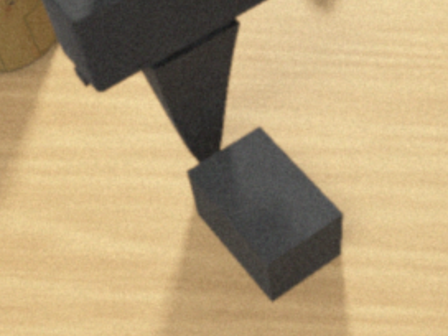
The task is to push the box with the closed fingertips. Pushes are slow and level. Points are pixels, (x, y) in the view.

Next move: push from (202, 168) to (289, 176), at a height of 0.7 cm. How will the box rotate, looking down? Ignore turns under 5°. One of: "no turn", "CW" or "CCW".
CW
